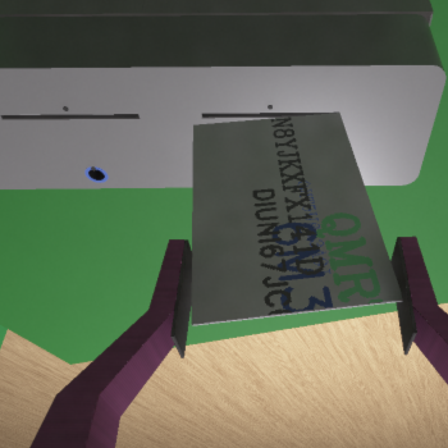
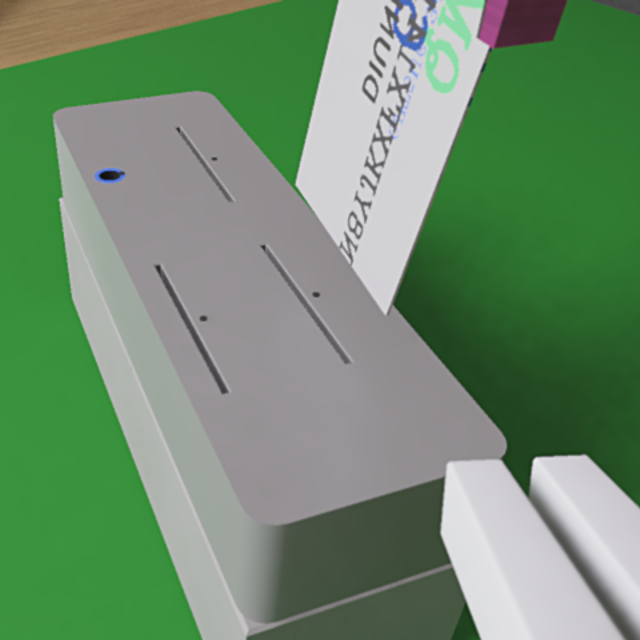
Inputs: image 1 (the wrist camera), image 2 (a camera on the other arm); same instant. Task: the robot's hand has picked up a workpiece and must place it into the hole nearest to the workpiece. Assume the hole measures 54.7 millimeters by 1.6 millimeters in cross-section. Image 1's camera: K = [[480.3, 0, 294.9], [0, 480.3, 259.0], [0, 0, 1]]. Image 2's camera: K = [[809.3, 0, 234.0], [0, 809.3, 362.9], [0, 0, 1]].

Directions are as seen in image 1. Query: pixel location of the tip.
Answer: x=267, y=119

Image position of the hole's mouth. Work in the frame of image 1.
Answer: x=270, y=115

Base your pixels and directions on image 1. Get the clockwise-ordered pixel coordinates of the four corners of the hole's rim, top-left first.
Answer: x=203, y=114, x=337, y=112, x=337, y=116, x=204, y=117

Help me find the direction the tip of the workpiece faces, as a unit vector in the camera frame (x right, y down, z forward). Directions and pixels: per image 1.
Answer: [-0.13, -0.76, 0.64]

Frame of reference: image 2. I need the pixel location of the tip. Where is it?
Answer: x=338, y=245

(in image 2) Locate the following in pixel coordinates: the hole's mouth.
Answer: x=302, y=298

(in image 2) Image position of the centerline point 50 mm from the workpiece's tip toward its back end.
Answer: x=393, y=60

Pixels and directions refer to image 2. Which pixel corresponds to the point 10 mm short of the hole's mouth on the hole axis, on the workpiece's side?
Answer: x=305, y=266

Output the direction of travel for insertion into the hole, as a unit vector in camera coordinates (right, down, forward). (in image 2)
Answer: [-0.03, 0.75, 0.66]

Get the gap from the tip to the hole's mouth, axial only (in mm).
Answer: 14.4 mm

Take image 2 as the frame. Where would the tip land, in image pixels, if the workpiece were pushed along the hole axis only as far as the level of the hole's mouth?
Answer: x=332, y=290

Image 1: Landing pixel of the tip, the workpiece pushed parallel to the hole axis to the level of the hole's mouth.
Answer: x=268, y=95

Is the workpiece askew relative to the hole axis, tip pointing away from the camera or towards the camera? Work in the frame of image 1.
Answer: away

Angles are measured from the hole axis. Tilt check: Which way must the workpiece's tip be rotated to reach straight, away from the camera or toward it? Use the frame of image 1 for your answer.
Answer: The tip must be rotated 5° toward the camera.

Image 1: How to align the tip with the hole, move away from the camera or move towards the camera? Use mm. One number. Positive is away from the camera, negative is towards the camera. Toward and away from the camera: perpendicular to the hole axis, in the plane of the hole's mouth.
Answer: 9.1

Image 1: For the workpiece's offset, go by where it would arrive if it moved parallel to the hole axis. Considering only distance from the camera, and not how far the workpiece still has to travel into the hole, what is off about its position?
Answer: It is too close to the camera

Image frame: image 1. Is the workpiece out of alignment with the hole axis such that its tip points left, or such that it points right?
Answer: left

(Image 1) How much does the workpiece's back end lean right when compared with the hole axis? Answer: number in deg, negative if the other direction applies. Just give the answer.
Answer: 6

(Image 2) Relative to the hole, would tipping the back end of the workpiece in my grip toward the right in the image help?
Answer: No

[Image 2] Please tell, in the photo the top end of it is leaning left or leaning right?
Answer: right

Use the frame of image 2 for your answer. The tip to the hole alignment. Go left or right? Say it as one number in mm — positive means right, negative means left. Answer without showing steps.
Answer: -7.7

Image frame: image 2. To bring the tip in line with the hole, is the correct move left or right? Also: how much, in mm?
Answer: left, 7.7 mm
